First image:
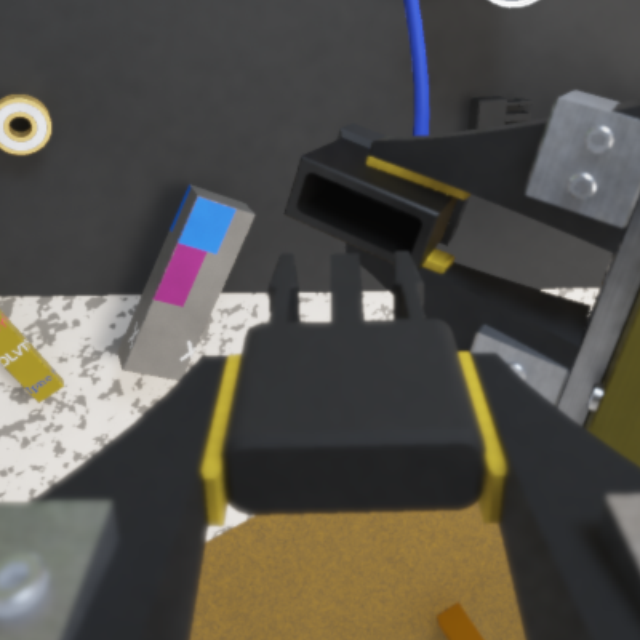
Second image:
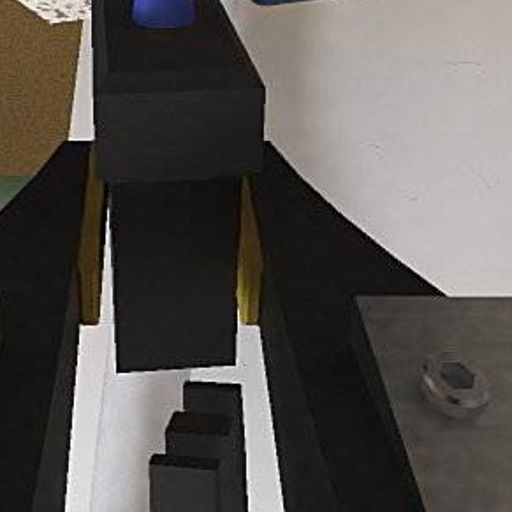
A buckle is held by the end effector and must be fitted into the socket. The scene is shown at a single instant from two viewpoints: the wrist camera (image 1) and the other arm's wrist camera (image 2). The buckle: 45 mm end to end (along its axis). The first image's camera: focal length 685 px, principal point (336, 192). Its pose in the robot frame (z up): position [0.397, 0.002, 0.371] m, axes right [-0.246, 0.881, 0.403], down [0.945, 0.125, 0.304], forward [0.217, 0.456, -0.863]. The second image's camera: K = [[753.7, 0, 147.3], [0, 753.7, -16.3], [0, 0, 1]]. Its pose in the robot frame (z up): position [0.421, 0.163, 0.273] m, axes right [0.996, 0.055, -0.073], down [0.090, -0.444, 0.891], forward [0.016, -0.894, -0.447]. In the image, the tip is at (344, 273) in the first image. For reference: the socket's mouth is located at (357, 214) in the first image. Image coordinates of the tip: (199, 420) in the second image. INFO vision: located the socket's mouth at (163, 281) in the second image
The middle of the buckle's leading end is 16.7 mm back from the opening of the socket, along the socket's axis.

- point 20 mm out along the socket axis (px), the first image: (317, 246)
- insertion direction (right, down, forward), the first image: [0.35, -0.22, 0.91]
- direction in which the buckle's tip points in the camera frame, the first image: [-0.01, -0.36, 0.93]
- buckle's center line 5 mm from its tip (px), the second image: (201, 462)
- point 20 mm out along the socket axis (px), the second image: (163, 409)
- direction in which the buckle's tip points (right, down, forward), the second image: [-0.05, -1.00, 0.08]
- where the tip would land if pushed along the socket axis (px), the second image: (201, 308)
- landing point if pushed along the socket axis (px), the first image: (375, 244)

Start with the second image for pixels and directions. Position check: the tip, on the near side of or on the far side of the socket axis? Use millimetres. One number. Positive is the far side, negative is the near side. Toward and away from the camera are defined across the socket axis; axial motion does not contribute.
-4

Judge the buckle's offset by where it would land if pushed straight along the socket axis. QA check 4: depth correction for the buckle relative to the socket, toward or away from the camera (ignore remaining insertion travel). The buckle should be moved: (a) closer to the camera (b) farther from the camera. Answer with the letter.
b

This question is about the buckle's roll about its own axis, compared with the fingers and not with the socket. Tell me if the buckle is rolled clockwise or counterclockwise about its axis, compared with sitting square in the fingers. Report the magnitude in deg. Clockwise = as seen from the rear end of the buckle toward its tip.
1° counterclockwise

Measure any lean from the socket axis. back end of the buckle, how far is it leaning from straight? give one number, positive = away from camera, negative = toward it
-22°

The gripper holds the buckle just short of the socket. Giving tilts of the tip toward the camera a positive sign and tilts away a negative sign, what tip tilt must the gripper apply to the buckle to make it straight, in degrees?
+22°

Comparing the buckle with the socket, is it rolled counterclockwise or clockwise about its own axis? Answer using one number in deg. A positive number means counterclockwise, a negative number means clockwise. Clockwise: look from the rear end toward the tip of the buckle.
18

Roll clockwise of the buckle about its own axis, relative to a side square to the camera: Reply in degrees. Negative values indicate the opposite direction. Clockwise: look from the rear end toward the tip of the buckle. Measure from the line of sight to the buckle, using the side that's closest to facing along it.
-12
